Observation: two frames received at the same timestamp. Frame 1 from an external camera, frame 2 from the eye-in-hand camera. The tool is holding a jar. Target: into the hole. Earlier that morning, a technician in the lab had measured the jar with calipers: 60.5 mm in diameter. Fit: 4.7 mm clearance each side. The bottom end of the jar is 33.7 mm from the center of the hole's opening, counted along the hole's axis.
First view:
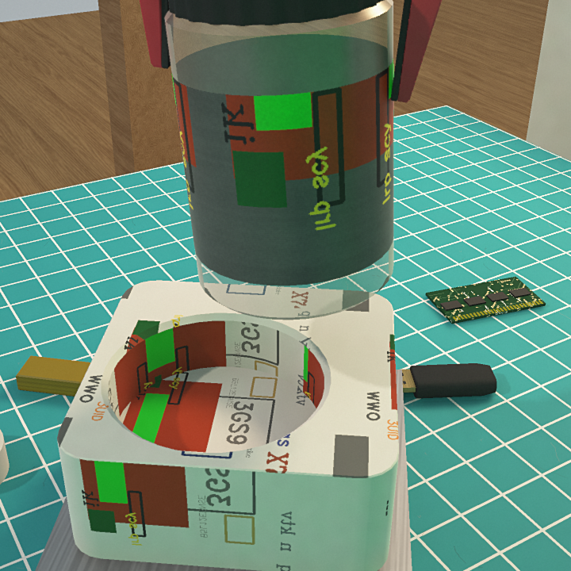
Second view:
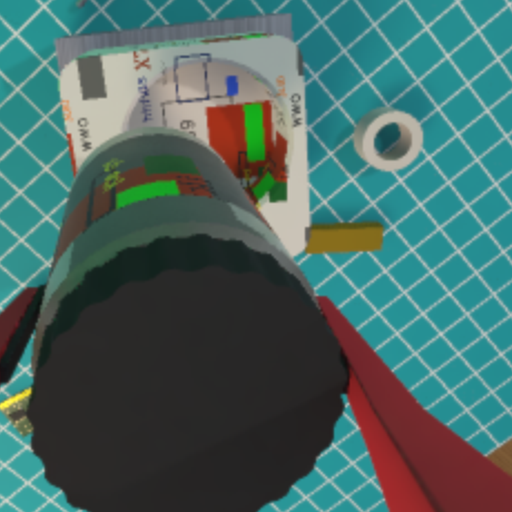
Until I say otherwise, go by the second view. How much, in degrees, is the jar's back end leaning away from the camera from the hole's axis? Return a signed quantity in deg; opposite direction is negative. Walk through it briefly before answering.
If it were straight, the jar would be seen about 22° from end-on
It's seen about 23° from end-on
Its back end leans 23 - 22 = 1° away from the camera, so its leading end points towards the camera
Answer: 1
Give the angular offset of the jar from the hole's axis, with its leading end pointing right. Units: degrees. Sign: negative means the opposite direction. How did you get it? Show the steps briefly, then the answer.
Leading end at (153, 206)
50 mm back along its center line: (167, 280)
If it were straight, that would be at (153, 279)
The difference has a component of 14.0 px right
At about 3.8 px/mm, that's 14.0 / 3.8 = 3.7 mm
Its back end leans asin(3.7 / 50) = 4° that way, so its leading end points left
Answer: -4
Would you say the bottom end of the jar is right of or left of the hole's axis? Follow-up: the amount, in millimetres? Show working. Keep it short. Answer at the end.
Leading end at (153, 206), hole at (207, 145)
Gap along the axis ≈ 33.7 mm
Pushed straight in, it lands at (153, 176)
Its miss has a component of 58.7 px left
Scale that way ≈ 2.36 px/mm
Offset = 58.7 / 2.36 = 24.9 mm
Answer: left, 24.9 mm
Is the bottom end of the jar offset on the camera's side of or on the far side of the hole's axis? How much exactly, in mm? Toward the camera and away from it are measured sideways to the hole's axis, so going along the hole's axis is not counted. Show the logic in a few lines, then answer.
The second view: leading end at (153, 206), hole at (207, 145)
The first view: leading end at (296, 271), hole at (216, 375)
Let g be the gap along the axis, d the offset away from the second view's camera, and s the offset to the right in the second view
s ≈ -24.9 mm
In the second view it looks 13.1 mm out along the axis: 0.28 g + 0.94 d + 0.2 s = 13.1
In the first view it looks 30.8 mm out along the axis: 0.8 g + 0.6 d + 0.07 s = 30.8
Solving: g = 33.8 mm, d = 9.2 mm
Answer: far side, 9.2 mm
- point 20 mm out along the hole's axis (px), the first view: (214, 323)
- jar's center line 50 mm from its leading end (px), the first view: (285, 117)
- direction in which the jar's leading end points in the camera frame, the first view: [0.06, 0.87, 0.49]
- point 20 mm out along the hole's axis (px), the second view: (213, 159)
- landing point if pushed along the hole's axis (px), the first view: (294, 359)
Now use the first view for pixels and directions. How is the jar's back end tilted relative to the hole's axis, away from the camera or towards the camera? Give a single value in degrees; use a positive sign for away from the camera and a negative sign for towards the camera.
2
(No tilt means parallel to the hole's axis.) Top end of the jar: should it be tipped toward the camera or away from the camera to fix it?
toward
